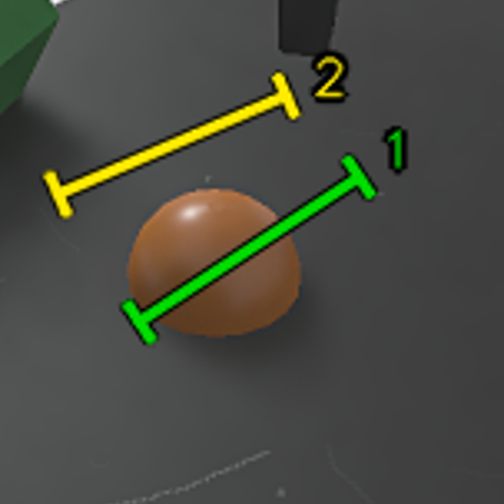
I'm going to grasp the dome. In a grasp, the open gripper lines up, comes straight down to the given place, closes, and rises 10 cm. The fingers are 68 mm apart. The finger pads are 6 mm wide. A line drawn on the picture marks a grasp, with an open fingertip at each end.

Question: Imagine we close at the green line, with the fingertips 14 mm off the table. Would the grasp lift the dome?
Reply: No
